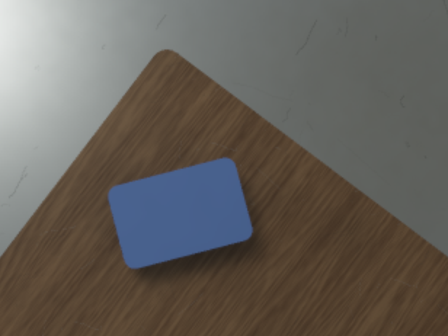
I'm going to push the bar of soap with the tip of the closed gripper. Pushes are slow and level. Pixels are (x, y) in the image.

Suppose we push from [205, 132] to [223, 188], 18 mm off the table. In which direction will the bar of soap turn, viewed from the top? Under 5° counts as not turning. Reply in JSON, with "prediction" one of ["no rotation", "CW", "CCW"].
{"prediction": "CW"}
